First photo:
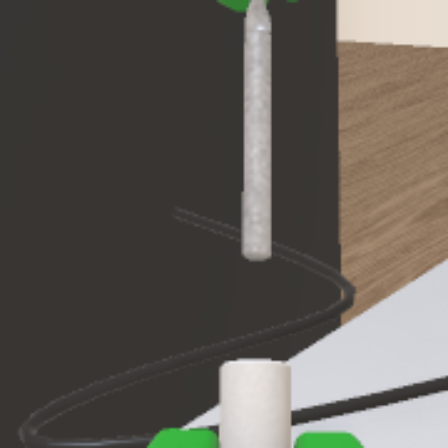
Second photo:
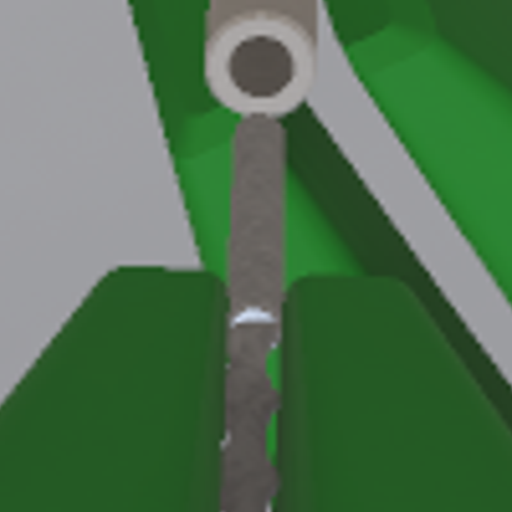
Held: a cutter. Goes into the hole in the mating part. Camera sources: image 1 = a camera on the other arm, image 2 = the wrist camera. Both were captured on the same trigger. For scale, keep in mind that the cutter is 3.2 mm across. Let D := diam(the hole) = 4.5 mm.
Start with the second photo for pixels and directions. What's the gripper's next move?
It's lined up and straight, so guide it straight in.
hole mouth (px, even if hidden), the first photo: [255, 363]
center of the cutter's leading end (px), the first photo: [256, 257]
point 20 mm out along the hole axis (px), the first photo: [256, 187]
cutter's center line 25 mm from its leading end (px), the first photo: [258, 48]
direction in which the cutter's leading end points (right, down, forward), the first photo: [0.00, 0.96, -0.27]
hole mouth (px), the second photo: [261, 67]
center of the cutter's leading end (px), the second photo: [259, 134]
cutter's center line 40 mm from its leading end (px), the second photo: [250, 455]
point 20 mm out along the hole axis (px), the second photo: [258, 189]
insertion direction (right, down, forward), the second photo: [0.02, -0.27, 0.96]
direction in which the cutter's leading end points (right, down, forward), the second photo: [0.02, -0.27, 0.96]
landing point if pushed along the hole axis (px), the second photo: [261, 64]
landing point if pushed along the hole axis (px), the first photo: [256, 364]
